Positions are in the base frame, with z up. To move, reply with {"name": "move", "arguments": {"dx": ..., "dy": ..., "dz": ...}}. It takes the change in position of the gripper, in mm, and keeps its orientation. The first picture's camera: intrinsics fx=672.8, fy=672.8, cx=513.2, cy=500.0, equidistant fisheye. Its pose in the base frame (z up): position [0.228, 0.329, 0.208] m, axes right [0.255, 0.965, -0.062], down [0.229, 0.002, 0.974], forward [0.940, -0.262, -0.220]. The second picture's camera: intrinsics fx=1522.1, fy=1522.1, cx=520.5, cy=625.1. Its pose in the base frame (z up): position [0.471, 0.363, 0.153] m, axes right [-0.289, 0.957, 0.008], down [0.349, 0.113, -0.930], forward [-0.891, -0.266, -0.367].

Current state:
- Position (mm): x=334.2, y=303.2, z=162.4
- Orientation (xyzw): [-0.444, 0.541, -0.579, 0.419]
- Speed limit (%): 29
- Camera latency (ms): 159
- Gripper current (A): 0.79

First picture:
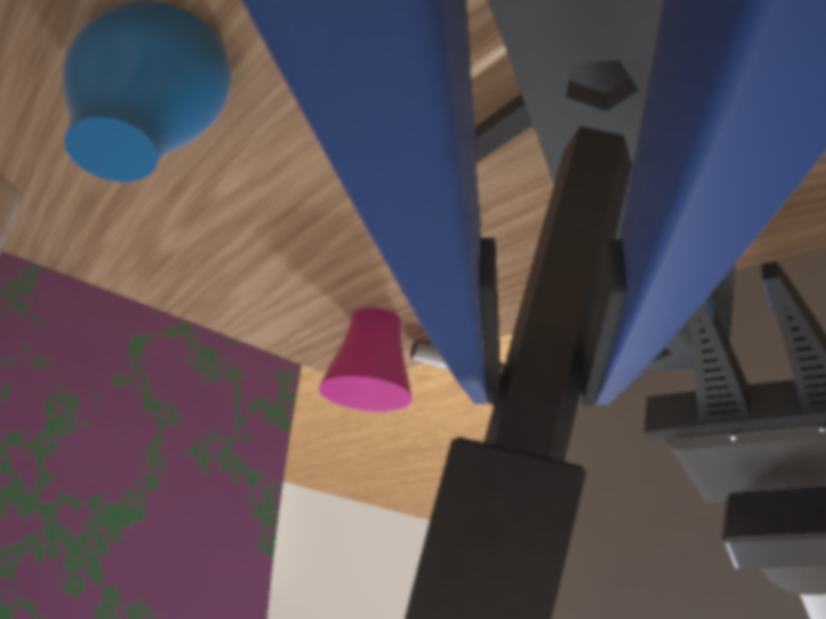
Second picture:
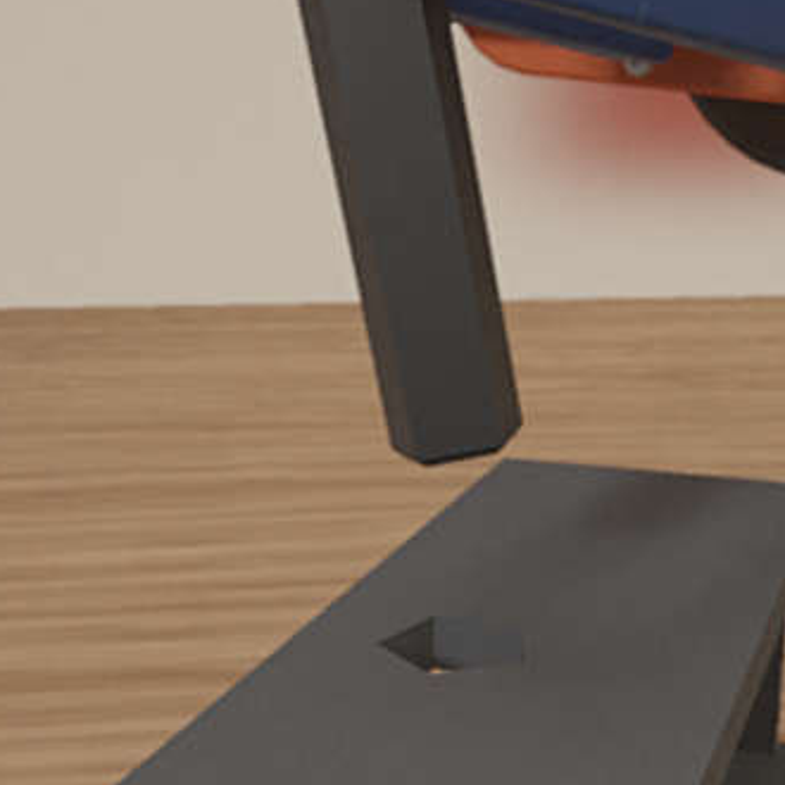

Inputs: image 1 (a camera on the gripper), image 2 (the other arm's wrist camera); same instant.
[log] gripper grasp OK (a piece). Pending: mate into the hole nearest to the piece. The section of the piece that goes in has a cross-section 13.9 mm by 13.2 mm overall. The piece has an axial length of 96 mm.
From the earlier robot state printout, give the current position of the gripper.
x=334.2, y=303.2, z=162.4
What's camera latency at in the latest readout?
159 ms
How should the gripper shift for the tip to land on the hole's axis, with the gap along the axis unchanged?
{"name": "move", "arguments": {"dx": 1.6, "dy": 0.0, "dz": 0.0}}
